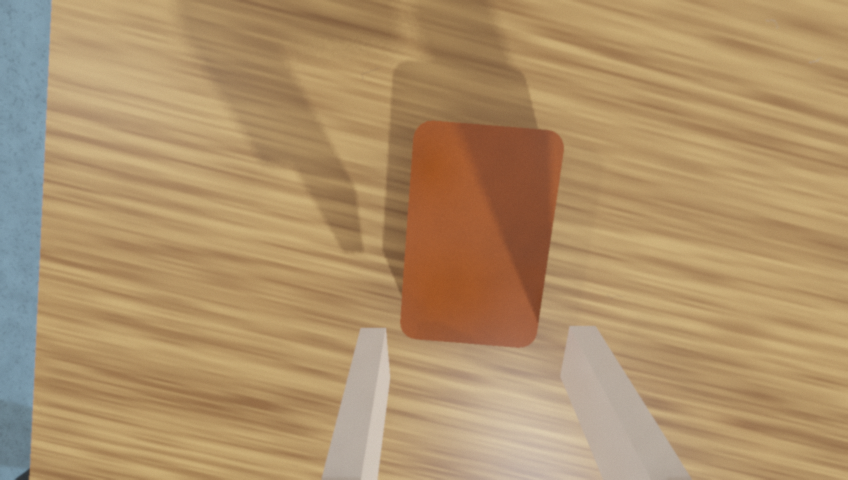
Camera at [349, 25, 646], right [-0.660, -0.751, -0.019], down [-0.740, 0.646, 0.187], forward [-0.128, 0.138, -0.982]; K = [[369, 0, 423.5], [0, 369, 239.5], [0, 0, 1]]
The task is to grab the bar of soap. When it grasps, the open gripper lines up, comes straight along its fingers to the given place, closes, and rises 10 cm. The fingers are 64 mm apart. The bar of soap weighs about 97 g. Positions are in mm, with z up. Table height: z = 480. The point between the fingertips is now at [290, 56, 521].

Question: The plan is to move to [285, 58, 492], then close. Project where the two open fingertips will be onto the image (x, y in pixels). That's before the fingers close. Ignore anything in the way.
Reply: [398, 330] and [542, 329]

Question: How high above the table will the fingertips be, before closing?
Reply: 12 mm

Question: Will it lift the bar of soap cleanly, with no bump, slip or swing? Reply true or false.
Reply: true
